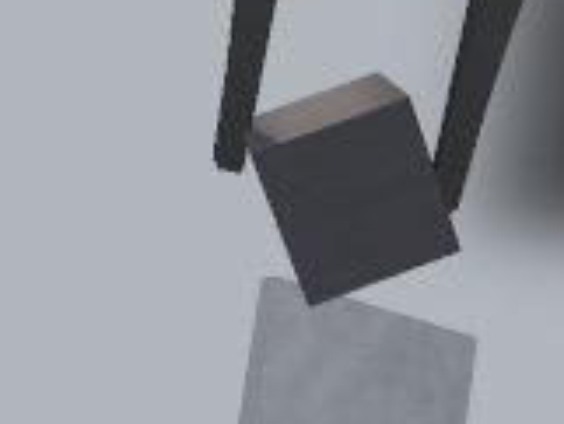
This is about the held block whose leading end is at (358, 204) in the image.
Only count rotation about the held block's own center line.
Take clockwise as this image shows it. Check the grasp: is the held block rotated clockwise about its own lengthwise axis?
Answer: No

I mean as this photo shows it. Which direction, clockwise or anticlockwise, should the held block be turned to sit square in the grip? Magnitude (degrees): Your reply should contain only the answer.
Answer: Clockwise, 32°

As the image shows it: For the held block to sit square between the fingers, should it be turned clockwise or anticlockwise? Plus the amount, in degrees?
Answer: Clockwise, 32°
